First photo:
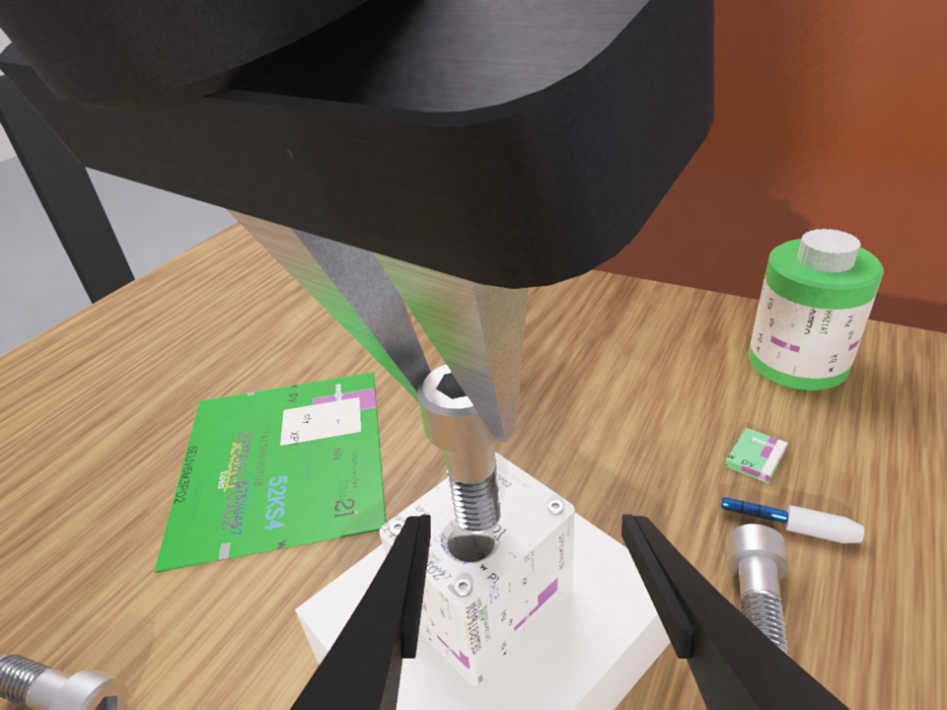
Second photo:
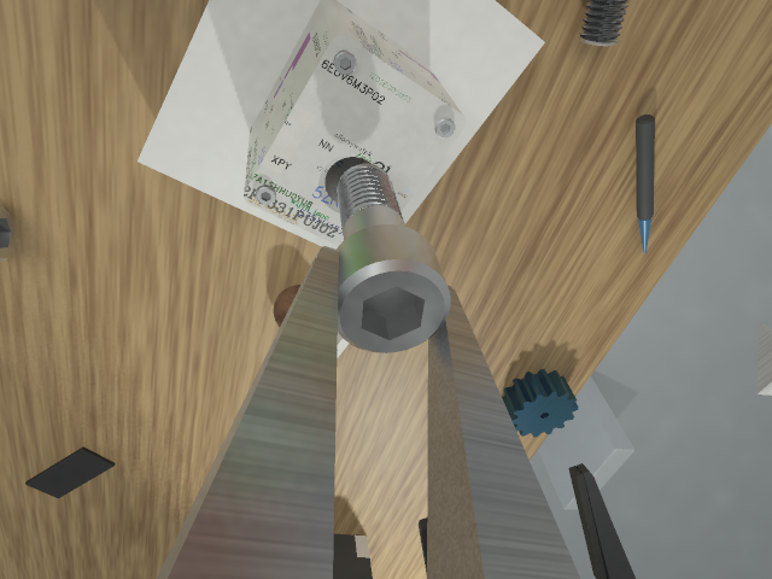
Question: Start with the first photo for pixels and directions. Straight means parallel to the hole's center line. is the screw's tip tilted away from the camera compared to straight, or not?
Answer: no

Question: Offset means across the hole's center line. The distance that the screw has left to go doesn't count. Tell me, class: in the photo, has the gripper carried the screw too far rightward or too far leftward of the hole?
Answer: It has carried it too far rightward.

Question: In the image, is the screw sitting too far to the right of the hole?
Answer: Yes

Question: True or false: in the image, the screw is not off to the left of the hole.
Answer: True

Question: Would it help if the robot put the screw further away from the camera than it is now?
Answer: No

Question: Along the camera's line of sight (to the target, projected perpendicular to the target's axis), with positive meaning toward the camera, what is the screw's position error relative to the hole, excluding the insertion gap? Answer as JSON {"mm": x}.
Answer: {"mm": -2}

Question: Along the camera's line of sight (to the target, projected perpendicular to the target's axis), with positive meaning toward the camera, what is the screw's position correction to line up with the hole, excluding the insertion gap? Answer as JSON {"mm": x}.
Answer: {"mm": 2}
